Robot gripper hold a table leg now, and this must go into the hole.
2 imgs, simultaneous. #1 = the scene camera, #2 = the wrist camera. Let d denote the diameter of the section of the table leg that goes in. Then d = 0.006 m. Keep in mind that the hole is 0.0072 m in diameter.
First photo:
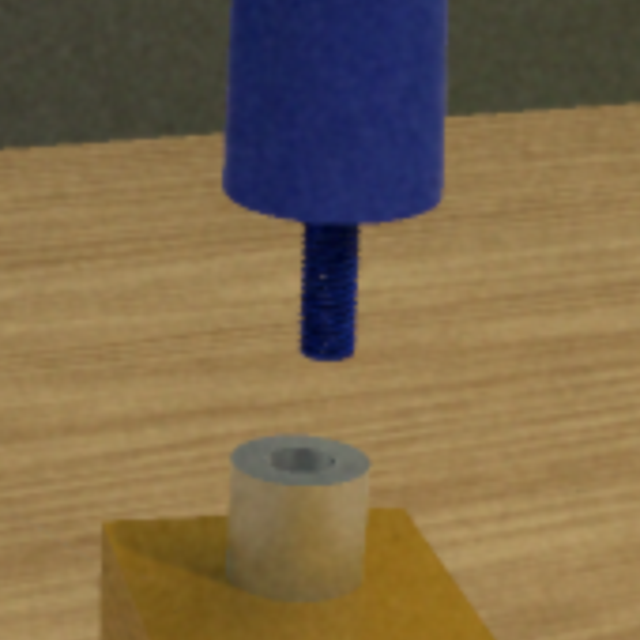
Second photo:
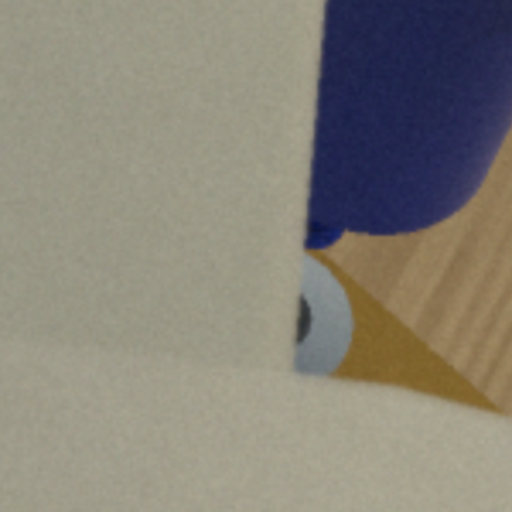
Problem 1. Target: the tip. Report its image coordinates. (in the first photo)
(326, 352)
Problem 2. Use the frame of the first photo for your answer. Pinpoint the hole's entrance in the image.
(300, 460)
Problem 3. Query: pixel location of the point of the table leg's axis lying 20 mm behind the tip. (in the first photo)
(333, 165)
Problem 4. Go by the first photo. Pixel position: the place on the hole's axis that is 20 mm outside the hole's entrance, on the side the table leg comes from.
(310, 276)
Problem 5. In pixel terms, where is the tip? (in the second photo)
(310, 220)
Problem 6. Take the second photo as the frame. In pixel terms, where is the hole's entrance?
(271, 314)
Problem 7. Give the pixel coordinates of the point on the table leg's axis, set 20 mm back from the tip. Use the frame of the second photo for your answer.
(370, 96)
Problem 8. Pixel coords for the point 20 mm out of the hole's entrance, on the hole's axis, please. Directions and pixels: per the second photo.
(324, 190)
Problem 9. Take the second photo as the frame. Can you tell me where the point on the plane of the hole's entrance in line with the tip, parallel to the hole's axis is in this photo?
(281, 290)
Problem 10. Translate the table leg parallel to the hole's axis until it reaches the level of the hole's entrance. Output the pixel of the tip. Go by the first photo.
(320, 455)
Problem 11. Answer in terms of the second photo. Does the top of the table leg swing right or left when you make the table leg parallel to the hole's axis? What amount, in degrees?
Left, 1 degree
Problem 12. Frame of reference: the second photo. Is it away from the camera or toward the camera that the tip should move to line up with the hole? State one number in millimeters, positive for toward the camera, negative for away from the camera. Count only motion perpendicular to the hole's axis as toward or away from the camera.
3
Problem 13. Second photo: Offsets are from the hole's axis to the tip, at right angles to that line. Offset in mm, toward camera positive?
-3 mm
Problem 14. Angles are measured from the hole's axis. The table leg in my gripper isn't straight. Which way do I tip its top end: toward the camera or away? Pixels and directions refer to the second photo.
Away from the camera.
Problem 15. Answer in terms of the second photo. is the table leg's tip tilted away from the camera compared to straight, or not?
yes
